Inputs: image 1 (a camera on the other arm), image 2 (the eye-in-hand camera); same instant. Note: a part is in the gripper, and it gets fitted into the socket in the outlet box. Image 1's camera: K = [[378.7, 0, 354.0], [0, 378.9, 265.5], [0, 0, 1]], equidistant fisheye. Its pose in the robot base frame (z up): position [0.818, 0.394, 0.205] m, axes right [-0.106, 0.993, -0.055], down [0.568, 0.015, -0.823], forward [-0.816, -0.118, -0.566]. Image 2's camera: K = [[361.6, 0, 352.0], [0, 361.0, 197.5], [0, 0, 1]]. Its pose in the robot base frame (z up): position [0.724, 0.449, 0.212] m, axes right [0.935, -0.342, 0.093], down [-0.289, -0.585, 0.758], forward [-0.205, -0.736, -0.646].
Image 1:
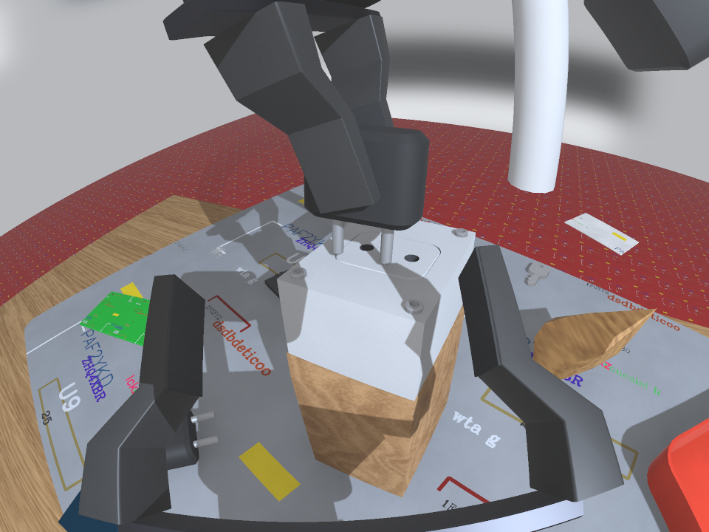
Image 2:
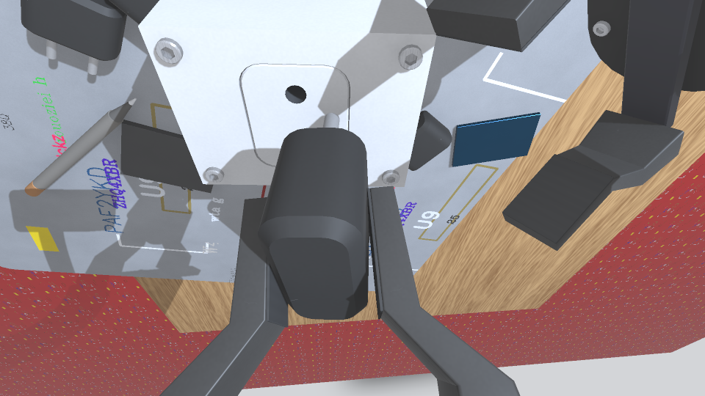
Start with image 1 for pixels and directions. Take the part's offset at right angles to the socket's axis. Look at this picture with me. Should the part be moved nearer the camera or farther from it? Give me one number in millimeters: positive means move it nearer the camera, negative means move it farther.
-7.0 mm
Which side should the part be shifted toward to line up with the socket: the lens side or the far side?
the far side
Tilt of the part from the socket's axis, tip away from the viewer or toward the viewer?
Toward
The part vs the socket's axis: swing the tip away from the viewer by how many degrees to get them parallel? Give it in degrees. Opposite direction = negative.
3
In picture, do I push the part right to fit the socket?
Yes
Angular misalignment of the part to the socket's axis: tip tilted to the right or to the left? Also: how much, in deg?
Left, 2°
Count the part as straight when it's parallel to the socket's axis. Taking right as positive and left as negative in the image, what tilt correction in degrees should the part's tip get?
2°
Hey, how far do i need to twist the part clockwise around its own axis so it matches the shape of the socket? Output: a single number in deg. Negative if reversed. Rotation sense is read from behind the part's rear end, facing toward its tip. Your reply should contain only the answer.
6
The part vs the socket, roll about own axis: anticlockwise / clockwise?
Anticlockwise
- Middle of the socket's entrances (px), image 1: [388, 252]
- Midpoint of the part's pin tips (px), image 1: [361, 257]
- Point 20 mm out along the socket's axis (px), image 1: [390, 204]
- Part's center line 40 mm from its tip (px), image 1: [365, 148]
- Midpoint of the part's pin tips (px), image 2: [335, 144]
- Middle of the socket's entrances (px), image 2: [298, 122]
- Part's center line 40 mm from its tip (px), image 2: [321, 257]
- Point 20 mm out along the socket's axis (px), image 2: [291, 171]
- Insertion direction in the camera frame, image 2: [-0.01, -0.76, 0.65]
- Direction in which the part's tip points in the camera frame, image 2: [0.05, -0.75, 0.66]
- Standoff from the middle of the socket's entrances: 1.7 mm
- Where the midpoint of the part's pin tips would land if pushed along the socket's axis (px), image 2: [335, 140]
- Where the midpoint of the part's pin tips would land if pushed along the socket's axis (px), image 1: [361, 261]
